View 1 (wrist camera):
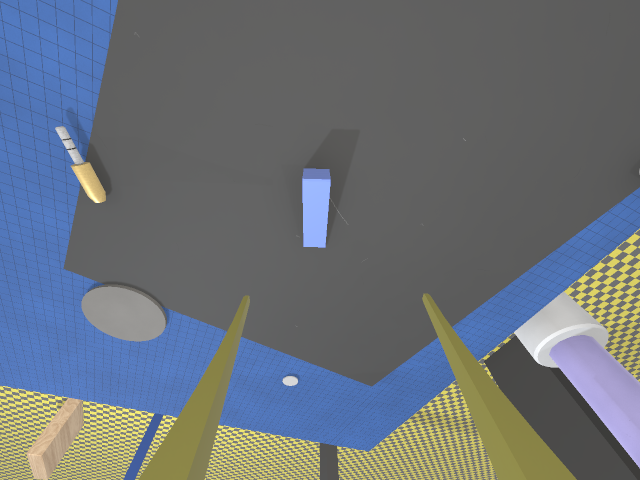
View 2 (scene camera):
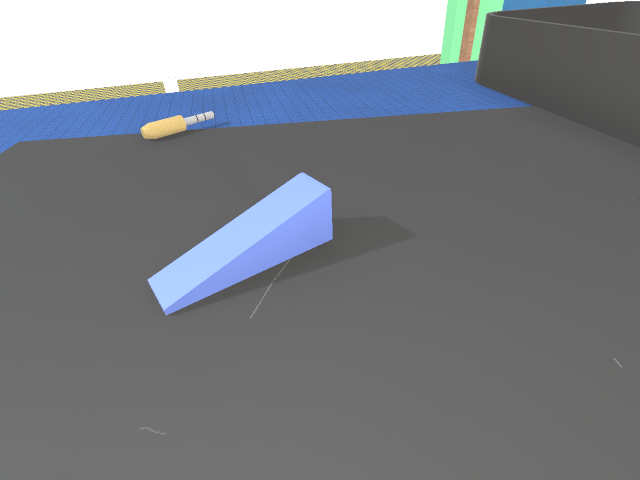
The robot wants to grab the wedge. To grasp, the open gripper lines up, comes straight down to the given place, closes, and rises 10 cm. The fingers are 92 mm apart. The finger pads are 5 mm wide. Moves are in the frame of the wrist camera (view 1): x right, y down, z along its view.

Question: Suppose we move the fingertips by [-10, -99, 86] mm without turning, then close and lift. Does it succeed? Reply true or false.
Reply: false

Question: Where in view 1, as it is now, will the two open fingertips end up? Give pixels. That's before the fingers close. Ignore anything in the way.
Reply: [263, 159] and [372, 158]

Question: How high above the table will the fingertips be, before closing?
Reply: 9 mm

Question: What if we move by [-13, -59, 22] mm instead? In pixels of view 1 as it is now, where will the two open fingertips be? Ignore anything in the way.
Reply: [237, 192] and [387, 191]

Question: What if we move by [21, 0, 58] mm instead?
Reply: [298, 281] and [421, 280]

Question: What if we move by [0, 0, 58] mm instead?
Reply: [270, 281] and [393, 279]

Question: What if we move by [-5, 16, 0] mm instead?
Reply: [239, 328] and [412, 326]

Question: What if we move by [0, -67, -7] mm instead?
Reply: [245, 168] and [428, 167]
